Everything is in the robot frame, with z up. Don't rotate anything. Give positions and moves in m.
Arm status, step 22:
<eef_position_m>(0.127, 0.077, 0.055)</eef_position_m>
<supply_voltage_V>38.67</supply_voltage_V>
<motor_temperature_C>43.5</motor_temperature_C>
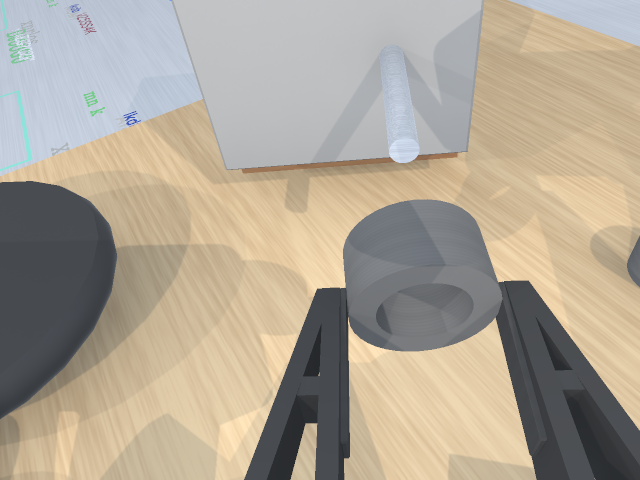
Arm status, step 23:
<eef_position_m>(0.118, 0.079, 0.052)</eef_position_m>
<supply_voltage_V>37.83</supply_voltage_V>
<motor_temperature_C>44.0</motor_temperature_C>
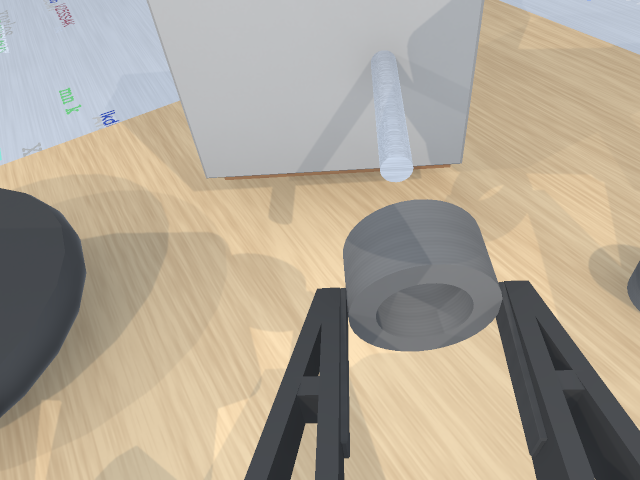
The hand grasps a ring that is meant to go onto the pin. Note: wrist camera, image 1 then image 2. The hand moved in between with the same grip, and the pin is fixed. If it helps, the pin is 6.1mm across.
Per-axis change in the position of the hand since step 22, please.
(-0.009, 0.002, -0.003)
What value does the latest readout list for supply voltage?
37.83 V
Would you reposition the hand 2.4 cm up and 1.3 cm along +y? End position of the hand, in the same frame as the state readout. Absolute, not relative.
(0.118, 0.092, 0.076)
